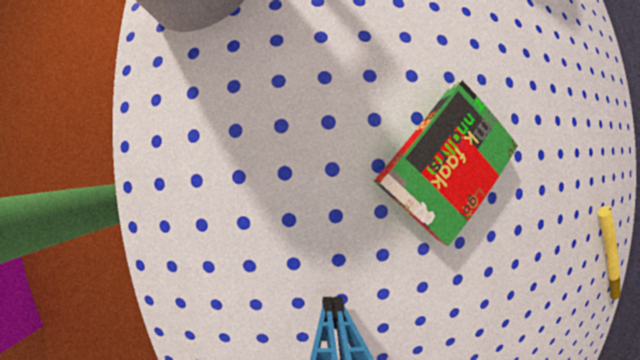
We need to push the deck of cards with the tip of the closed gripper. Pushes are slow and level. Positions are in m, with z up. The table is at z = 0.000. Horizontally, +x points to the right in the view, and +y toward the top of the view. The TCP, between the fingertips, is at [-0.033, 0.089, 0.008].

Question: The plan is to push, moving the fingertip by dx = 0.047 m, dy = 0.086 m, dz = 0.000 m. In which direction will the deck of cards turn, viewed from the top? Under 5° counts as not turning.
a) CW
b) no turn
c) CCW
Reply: a

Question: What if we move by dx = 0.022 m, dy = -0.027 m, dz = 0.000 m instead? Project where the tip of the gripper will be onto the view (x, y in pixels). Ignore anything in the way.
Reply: [365, 335]

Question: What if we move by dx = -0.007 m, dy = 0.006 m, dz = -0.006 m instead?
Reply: [320, 289]
